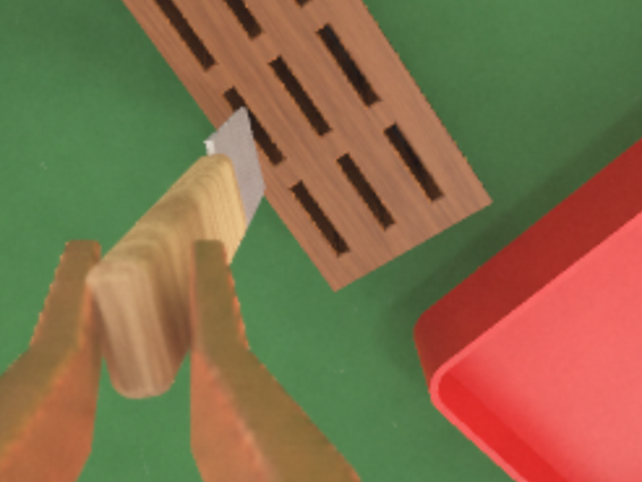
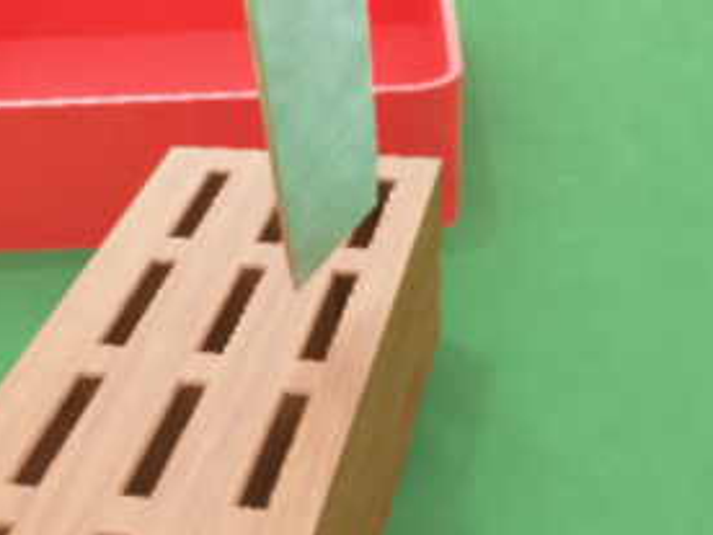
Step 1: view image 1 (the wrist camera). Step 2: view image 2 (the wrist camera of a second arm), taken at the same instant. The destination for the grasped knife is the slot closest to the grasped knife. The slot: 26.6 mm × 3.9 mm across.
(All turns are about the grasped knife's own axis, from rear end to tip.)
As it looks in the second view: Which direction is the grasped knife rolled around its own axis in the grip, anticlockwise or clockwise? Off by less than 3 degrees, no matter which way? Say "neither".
anticlockwise
